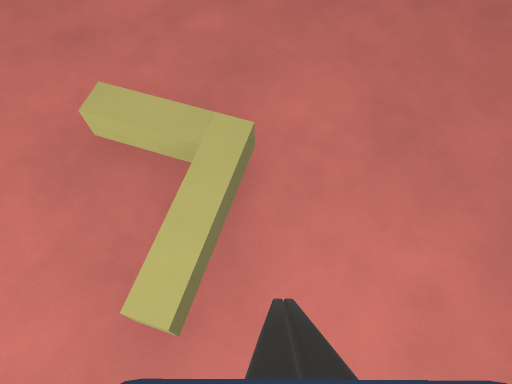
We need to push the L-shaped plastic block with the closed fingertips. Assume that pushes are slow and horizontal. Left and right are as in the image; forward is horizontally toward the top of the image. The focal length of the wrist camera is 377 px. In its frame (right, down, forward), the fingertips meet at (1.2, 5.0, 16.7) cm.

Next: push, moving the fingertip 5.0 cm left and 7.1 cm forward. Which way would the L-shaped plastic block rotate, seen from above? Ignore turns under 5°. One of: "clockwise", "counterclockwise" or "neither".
neither

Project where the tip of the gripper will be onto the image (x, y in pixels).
(184, 167)

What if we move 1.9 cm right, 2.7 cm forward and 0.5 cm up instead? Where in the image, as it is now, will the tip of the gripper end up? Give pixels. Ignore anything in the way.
(322, 244)

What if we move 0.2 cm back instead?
(282, 309)
